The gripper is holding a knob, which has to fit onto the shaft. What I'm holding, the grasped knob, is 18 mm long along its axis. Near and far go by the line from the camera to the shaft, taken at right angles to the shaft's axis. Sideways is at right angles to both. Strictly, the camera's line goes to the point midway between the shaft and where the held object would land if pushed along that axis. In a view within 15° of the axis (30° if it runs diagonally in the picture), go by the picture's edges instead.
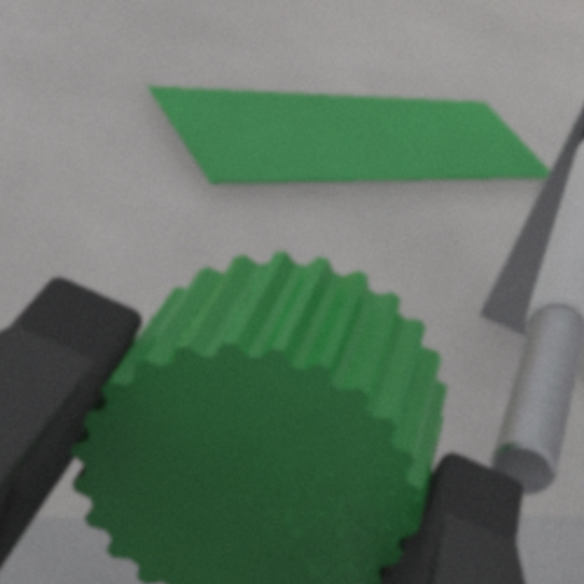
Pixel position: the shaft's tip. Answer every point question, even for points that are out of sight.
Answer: x=522, y=471
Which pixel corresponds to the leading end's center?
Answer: x=294, y=385
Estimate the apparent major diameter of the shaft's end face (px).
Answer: 57 px
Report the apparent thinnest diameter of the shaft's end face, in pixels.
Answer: 45 px
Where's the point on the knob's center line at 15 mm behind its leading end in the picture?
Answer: x=256, y=470
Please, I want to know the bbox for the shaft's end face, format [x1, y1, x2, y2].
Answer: [494, 447, 551, 493]
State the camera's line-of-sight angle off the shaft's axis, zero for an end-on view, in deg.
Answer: 40°
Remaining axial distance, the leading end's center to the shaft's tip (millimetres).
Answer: 2 mm
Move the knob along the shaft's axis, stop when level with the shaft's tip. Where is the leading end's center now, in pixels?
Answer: x=299, y=377
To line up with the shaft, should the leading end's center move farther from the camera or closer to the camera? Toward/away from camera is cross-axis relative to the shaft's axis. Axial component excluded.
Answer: Farther
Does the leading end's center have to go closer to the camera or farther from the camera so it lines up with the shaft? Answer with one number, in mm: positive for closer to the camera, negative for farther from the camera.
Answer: -1
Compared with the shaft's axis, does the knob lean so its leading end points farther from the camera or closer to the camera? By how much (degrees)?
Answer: Farther, 2°
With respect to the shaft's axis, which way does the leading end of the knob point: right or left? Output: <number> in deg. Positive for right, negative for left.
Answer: -5
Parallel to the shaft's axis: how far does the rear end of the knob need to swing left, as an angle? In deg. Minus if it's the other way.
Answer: 5
